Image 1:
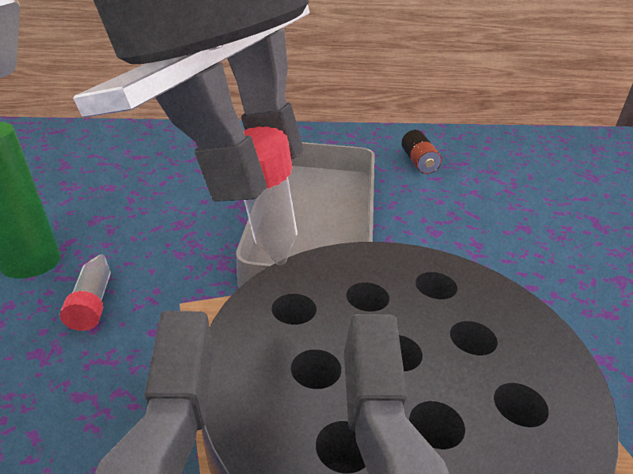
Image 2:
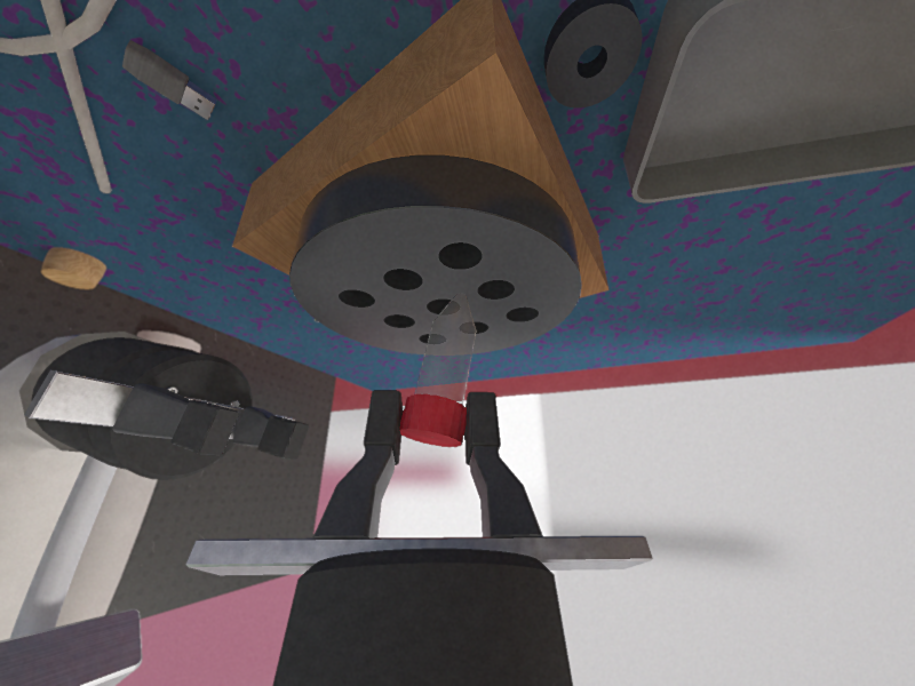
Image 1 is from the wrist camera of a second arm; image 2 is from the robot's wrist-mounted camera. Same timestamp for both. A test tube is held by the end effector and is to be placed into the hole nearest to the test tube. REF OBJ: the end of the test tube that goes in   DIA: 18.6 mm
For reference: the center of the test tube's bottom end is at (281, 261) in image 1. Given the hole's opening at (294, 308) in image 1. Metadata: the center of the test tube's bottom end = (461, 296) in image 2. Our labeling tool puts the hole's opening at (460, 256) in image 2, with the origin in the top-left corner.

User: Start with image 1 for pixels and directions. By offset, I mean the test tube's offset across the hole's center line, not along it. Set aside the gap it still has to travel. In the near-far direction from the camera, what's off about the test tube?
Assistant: It's too far from the camera.
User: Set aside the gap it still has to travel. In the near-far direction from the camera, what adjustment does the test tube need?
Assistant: Move it nearer the camera.
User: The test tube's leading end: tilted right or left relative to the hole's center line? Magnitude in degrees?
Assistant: right, 9°
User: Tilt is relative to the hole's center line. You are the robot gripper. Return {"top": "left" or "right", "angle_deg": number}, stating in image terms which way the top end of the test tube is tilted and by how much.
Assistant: {"top": "left", "angle_deg": 9}
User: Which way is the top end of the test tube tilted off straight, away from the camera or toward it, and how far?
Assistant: Toward the camera, 8 degrees
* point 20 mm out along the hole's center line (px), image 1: (295, 276)
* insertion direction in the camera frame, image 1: [-0.05, 0.81, 0.58]
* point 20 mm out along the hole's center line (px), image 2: (460, 292)
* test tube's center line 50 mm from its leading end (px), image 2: (437, 404)
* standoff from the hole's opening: 26.1 mm
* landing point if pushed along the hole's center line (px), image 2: (461, 247)
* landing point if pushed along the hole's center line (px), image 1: (280, 304)
